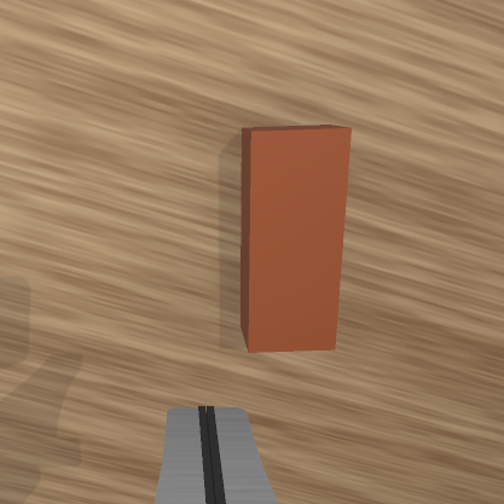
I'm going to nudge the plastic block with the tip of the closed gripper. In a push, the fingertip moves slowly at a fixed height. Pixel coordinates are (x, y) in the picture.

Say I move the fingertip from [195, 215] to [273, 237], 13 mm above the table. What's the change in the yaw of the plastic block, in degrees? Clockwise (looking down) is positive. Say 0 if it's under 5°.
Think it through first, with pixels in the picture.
In the picture, it goes mostly right.
The center of mass is at [288, 239].
The push's line passes through the center of mass.
Pushing right, through the center of mass, slides it with almost no turn.
Answer: 0
